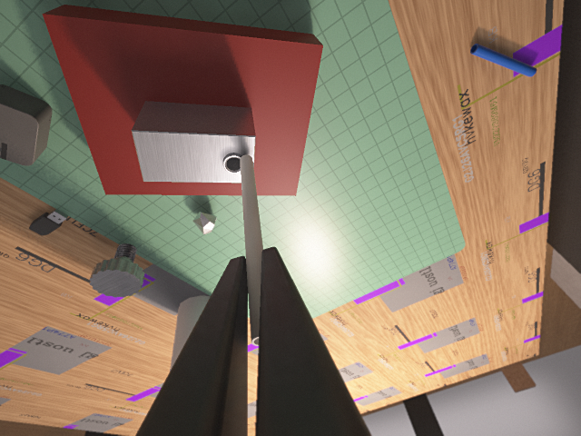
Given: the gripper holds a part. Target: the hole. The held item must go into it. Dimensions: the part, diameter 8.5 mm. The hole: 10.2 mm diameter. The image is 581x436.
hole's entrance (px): (234, 164)
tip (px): (246, 160)
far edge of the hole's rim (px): (234, 171)
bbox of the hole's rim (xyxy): [226, 158, 241, 171]
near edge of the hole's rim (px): (233, 158)
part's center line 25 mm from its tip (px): (248, 183)
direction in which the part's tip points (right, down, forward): [-0.15, -0.68, 0.72]
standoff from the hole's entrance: 0.1 mm
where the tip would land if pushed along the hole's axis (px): (246, 160)
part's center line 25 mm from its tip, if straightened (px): (248, 183)
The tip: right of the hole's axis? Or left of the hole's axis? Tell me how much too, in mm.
8.1 mm right
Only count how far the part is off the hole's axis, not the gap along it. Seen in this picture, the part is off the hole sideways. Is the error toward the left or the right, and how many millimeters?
Toward the right, 8.1 mm
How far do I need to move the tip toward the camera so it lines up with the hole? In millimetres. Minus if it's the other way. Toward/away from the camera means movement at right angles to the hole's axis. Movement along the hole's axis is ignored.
-3.2
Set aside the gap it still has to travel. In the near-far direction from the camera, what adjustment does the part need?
Move it farther from the camera.
